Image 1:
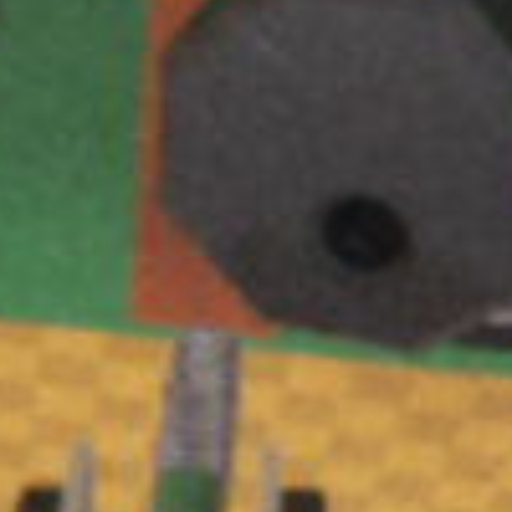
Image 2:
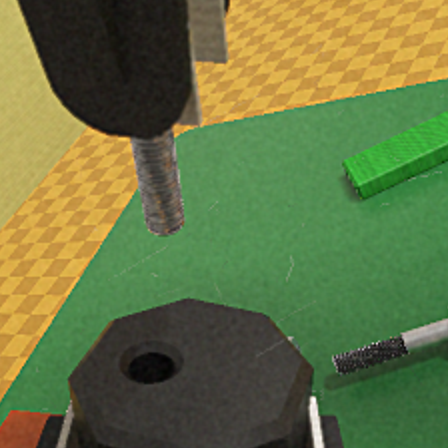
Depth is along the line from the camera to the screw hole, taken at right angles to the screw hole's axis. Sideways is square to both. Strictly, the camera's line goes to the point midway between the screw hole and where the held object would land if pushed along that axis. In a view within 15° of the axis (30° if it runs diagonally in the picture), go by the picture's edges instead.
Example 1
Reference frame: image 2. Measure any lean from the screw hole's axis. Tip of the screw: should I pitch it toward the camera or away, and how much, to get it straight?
Toward, 13°
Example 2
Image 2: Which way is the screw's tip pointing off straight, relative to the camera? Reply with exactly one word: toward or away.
away
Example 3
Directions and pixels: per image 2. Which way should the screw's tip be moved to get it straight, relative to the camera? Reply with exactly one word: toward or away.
toward
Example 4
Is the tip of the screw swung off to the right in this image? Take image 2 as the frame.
Yes.
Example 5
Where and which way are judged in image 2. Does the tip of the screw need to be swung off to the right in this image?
No.
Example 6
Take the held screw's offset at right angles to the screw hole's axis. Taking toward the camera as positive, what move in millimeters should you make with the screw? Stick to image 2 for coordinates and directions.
6.1 mm
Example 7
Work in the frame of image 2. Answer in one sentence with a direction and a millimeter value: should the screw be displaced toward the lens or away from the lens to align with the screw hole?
It should be displaced 6.1 mm toward the lens.
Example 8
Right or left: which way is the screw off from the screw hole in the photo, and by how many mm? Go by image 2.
Right, 3.5 mm
